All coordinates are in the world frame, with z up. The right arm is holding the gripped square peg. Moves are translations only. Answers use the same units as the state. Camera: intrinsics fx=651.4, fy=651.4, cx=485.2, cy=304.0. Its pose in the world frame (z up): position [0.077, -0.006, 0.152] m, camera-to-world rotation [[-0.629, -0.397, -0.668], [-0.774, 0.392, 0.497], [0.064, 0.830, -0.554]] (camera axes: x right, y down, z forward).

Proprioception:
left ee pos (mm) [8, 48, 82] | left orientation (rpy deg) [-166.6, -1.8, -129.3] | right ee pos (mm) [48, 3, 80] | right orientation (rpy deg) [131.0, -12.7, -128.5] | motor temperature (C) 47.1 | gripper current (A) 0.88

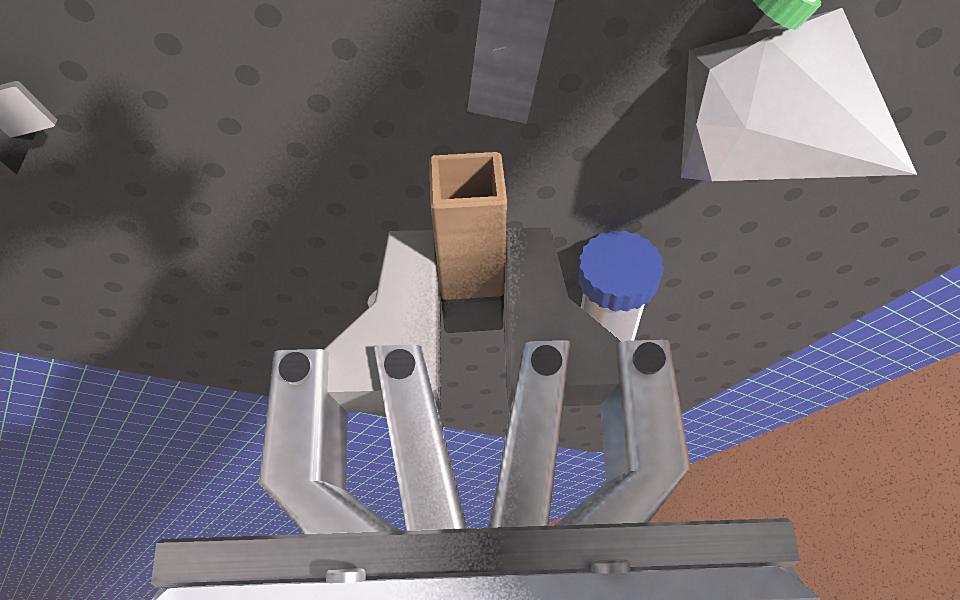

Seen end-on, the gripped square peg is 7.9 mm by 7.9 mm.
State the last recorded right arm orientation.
[131.0, -12.7, -128.5]
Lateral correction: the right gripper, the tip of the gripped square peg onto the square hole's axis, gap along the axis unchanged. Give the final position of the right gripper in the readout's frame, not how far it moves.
[51, 7, 83]
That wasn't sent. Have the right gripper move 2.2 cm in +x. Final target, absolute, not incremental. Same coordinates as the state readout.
[70, 3, 80]
